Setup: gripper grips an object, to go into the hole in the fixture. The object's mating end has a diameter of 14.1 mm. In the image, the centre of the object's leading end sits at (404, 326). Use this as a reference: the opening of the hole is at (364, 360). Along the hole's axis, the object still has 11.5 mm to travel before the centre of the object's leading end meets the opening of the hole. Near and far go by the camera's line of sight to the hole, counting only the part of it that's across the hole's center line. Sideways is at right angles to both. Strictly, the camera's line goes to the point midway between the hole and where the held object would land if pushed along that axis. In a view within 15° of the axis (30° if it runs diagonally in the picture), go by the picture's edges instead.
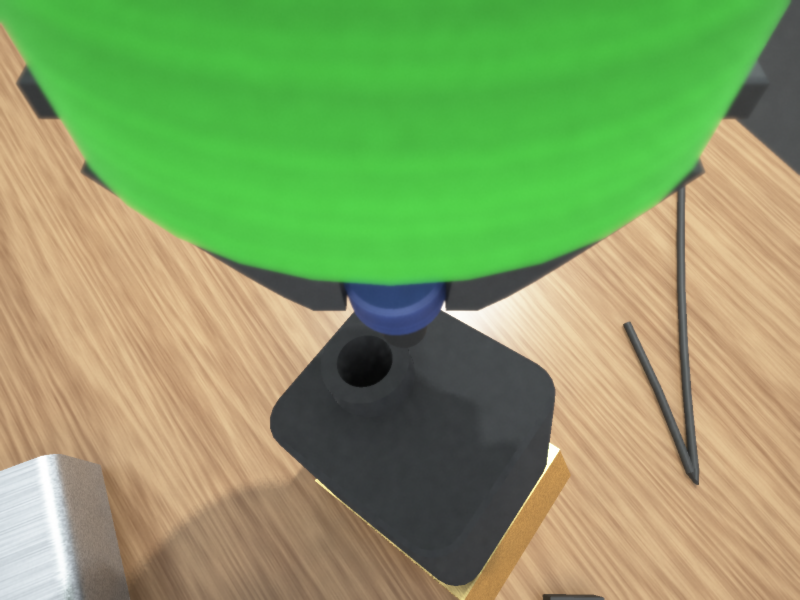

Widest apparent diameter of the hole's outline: 57 px
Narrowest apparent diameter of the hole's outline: 50 px
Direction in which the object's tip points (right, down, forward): [0.07, 0.41, 0.91]
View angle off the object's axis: 22 deg
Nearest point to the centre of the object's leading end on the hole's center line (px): (353, 339)
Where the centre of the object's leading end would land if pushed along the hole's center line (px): (411, 348)
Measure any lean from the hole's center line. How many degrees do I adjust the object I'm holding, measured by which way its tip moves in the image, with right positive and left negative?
3°
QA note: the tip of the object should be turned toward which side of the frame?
Right
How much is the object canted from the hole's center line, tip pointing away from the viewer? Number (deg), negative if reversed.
9
